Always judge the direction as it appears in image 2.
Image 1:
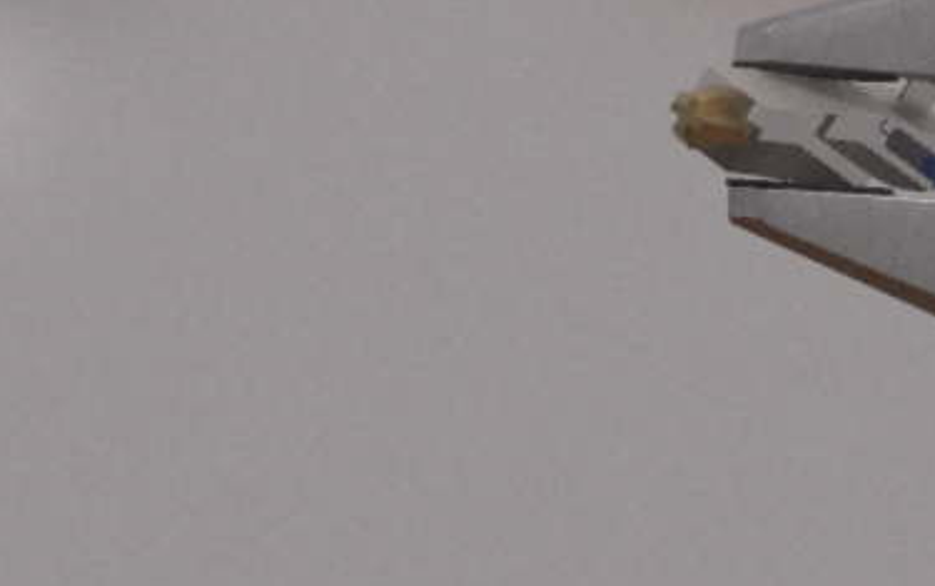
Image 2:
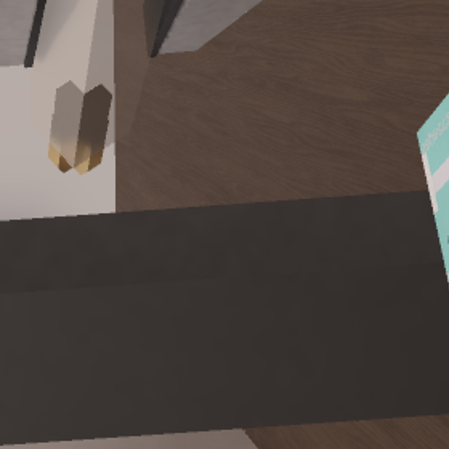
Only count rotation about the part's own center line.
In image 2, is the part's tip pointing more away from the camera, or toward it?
away
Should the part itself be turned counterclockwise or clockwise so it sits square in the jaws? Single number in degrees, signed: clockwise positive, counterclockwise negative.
31
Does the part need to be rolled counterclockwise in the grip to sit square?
no
